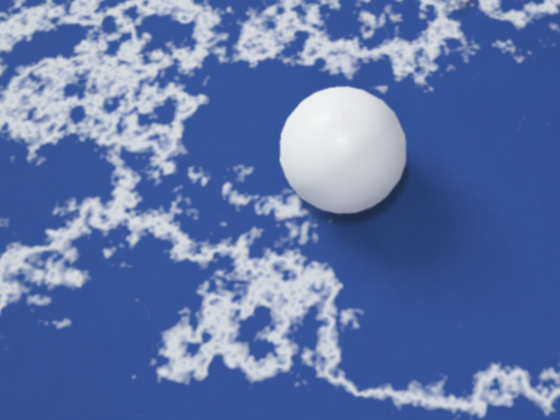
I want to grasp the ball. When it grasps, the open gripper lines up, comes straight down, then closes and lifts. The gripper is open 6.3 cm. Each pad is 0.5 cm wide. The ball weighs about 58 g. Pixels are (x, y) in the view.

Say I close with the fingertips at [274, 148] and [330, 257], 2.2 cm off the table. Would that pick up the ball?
No
